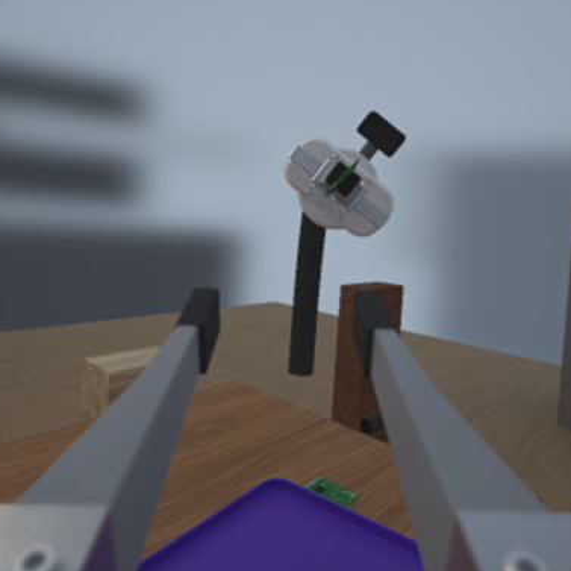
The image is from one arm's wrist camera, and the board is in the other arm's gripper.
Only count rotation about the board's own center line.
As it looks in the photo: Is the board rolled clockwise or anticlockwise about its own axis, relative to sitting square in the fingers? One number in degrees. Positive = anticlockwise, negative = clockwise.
-6

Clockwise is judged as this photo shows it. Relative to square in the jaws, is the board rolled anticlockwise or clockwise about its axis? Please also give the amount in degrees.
clockwise, 6°

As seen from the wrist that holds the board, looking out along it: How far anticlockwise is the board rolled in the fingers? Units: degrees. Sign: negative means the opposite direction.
6

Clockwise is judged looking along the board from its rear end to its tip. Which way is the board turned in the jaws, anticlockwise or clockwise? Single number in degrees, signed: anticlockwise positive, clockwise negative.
6

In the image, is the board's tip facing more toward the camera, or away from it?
toward
